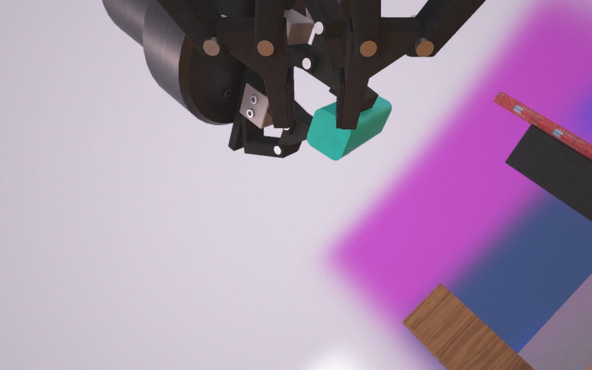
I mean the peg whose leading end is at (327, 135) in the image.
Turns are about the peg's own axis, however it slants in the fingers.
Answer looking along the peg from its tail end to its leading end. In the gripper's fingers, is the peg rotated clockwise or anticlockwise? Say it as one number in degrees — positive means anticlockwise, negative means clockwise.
-3.1

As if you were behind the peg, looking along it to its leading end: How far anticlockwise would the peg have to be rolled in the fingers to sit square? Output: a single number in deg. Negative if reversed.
3.1

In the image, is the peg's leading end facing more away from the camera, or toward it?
Toward
